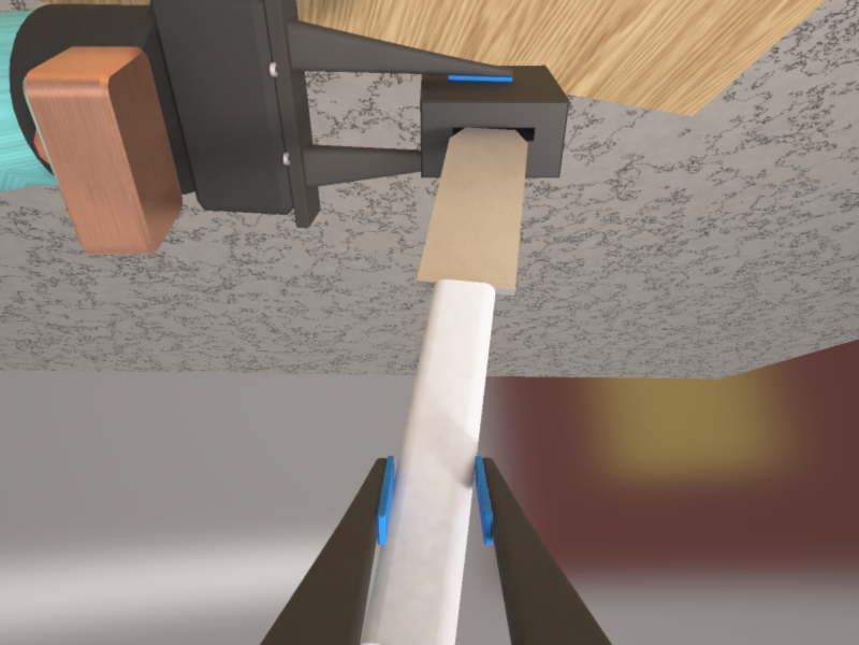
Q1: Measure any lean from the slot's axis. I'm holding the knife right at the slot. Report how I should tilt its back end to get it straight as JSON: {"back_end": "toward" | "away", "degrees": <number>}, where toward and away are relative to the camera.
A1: {"back_end": "toward", "degrees": 12}
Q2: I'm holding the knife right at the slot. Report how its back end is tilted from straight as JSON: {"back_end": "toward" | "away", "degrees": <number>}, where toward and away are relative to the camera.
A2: {"back_end": "away", "degrees": 12}
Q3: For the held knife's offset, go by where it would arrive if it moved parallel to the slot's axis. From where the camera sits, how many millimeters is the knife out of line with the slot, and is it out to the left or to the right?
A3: 0.6 mm, to the left
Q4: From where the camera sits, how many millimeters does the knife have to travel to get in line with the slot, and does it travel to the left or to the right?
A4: 0.6 mm, to the right
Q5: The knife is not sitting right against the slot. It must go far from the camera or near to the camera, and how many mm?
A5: Far from the camera, by 2.5 mm.
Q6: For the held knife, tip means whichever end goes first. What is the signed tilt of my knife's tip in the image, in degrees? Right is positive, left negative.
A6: 13°
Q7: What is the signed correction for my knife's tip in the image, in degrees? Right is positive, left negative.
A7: -13°
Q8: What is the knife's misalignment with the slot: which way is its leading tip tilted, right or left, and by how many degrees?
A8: Right, 13 degrees
